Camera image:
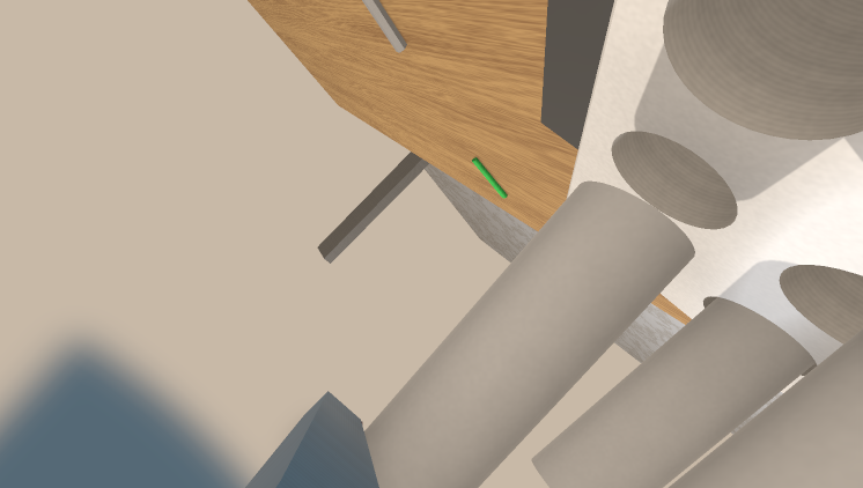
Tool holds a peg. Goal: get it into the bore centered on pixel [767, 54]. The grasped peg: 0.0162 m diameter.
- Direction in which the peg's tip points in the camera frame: [0.63, -0.77, -0.12]
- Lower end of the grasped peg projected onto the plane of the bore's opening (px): (686, 171)
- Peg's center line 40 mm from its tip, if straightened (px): (410, 424)
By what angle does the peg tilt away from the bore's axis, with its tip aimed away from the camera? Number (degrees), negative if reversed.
-2
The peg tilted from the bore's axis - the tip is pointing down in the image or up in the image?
Up
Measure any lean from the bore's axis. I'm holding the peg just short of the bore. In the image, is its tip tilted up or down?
Up
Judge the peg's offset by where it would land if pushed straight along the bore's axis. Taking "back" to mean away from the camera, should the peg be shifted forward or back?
forward
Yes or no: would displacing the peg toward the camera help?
Yes
